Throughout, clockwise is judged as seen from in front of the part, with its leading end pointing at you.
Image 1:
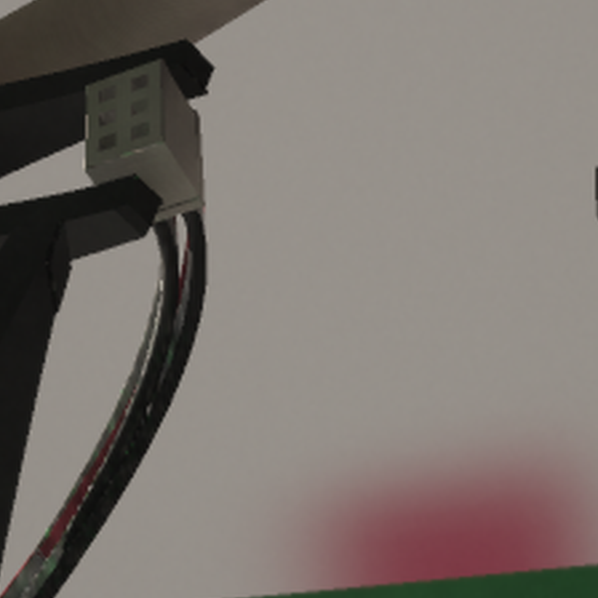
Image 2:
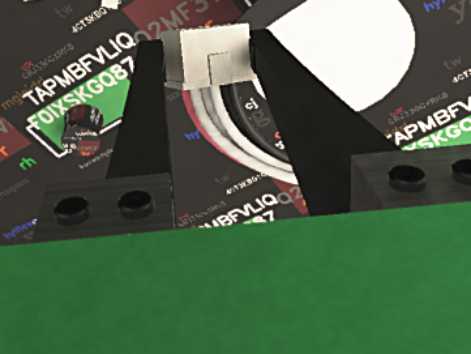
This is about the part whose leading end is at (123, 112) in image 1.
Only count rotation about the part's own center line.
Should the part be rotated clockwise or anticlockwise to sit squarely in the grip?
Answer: clockwise
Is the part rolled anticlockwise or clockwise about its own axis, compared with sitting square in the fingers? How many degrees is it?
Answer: anticlockwise, 21 degrees
